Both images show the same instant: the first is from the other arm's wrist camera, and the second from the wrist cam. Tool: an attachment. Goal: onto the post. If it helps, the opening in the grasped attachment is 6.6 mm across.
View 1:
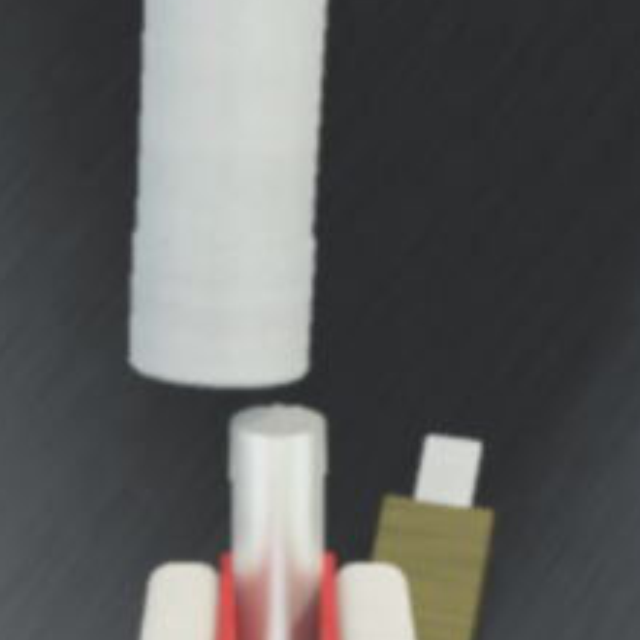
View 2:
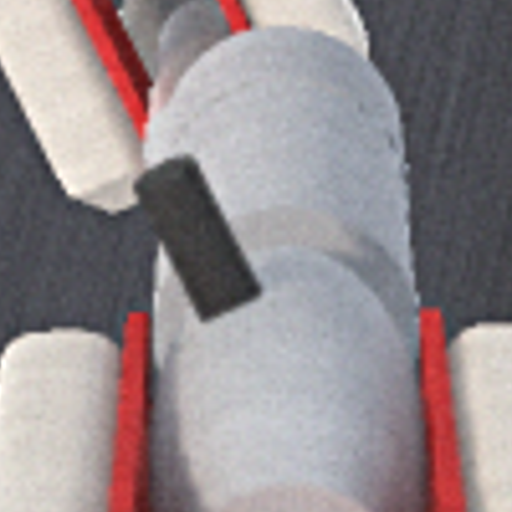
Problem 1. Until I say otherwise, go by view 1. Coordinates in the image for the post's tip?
(277, 421)
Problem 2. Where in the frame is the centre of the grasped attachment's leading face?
(218, 368)
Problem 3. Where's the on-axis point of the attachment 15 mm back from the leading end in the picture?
(229, 135)
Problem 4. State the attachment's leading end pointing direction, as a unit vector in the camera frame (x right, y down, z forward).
[-0.06, 0.95, 0.30]
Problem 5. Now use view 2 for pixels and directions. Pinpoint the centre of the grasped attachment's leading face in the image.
(282, 139)
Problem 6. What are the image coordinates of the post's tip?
(206, 151)
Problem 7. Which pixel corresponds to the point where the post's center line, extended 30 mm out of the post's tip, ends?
(197, 293)
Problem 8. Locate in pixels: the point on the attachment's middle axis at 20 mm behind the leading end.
(285, 283)
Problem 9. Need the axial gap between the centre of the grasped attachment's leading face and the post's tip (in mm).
3.5
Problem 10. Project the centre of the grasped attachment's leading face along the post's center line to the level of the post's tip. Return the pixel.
(281, 125)
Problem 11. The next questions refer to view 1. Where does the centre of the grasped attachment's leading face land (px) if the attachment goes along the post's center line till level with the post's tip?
(218, 419)
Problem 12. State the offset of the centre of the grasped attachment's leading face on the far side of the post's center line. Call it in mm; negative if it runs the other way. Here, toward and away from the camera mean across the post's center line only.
0.5
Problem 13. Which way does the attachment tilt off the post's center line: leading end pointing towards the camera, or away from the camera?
towards
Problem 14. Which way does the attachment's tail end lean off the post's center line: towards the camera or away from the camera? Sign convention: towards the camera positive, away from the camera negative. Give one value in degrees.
-6
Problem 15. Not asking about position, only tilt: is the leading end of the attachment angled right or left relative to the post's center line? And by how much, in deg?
3° left
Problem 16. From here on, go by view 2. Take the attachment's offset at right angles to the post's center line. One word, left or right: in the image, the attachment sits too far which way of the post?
right
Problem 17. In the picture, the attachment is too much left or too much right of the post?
Too much right
